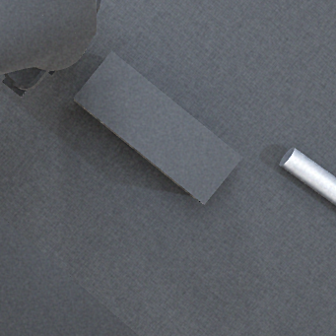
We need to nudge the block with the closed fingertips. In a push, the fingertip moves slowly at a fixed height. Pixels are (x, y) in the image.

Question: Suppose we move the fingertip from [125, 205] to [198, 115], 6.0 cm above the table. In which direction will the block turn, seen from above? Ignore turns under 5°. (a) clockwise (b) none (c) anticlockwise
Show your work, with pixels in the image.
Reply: In the image, it goes mostly up.
The center of mass is at [153, 127].
The push's line passes right of the center of mass.
Pushing up, right of the center of mass, turns it counterclockwise.
Answer: c
